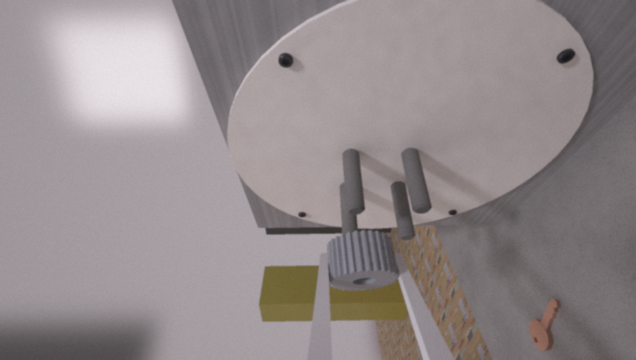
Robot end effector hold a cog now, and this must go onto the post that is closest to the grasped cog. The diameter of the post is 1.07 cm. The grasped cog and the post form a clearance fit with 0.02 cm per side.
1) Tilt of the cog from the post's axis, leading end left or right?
Left
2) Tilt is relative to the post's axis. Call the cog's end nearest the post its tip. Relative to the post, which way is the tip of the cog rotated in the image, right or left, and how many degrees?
Left, 2 degrees
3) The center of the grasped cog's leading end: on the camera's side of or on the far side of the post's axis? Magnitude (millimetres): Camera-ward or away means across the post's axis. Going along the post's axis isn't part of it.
1 mm to the camera's side
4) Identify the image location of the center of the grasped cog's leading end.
(358, 244)
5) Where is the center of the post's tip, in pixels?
(355, 211)
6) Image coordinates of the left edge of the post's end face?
(348, 212)
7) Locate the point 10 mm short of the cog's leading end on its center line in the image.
(361, 262)
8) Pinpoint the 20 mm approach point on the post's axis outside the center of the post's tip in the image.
(358, 245)
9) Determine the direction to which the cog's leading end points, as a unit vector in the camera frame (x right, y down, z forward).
[-0.05, -0.83, 0.56]
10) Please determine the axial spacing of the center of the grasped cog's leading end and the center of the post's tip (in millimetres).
20
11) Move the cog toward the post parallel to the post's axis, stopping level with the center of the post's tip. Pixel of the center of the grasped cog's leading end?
(355, 210)
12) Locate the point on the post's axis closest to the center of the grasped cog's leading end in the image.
(358, 244)
